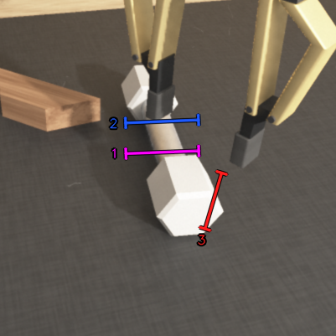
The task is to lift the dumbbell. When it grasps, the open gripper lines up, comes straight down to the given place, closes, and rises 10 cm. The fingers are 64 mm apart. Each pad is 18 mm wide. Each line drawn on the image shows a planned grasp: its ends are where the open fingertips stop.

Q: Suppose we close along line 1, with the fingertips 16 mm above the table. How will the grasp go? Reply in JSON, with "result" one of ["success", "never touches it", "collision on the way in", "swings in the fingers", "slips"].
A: {"result": "success"}
